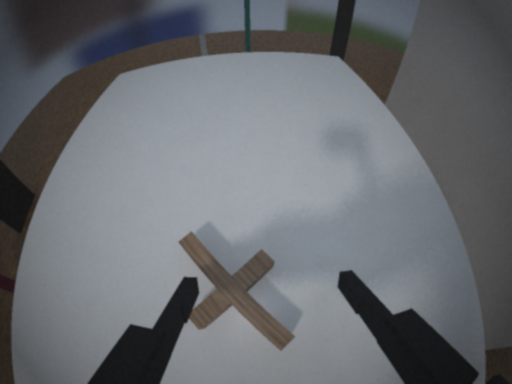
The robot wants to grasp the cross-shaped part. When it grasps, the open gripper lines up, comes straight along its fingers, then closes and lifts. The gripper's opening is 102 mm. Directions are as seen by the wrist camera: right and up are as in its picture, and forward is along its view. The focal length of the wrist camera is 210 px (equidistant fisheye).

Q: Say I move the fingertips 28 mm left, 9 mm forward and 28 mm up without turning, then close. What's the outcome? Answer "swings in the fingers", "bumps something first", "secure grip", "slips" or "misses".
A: misses

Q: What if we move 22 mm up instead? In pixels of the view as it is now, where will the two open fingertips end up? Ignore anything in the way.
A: (196, 256) and (340, 251)

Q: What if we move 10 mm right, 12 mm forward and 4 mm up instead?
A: (214, 274) and (344, 268)
